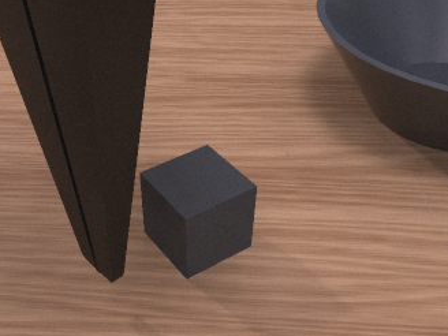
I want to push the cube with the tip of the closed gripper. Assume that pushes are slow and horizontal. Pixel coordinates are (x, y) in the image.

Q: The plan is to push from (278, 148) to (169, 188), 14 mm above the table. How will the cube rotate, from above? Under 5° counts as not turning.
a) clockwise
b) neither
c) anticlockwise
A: c

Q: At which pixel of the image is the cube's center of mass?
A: (197, 210)

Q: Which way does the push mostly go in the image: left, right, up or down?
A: left
